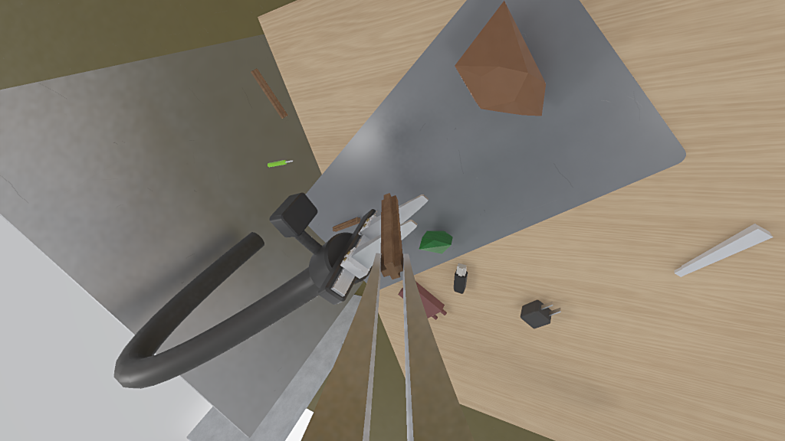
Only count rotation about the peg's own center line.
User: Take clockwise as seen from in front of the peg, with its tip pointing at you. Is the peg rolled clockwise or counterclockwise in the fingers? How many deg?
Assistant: Clockwise, 23°

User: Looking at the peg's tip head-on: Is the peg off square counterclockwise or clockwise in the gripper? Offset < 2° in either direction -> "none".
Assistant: Clockwise
